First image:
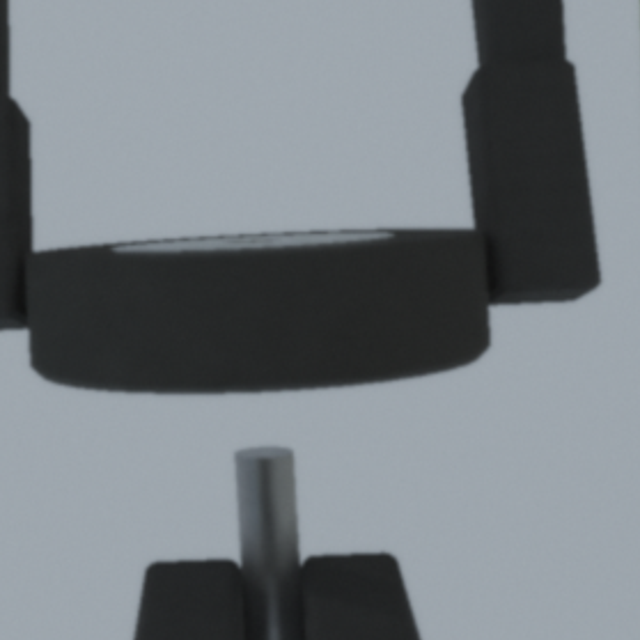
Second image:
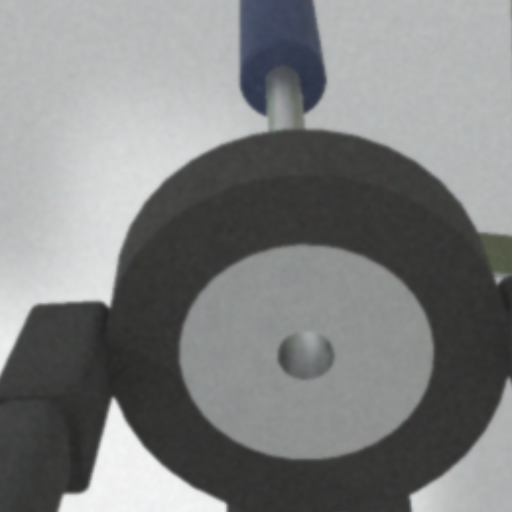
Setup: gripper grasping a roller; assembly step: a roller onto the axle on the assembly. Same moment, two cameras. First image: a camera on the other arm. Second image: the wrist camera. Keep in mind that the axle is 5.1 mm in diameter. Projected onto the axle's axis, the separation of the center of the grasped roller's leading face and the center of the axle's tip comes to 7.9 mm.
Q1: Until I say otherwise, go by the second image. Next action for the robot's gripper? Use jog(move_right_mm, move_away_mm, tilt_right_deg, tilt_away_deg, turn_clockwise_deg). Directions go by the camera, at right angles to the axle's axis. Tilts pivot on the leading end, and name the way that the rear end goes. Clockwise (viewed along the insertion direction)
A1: jog(0.0, 0.0, 0, 0, 0)
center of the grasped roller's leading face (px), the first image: (258, 360)
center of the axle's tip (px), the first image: (263, 452)
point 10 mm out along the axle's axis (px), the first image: (256, 335)
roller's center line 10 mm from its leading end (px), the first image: (251, 243)
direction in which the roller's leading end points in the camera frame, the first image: [0.05, 1.00, -0.04]
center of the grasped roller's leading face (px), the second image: (300, 293)
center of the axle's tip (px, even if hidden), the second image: (296, 252)
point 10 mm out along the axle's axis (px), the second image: (301, 305)
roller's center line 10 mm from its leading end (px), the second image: (305, 354)
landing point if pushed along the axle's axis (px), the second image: (296, 252)
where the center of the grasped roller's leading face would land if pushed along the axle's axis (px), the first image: (263, 452)
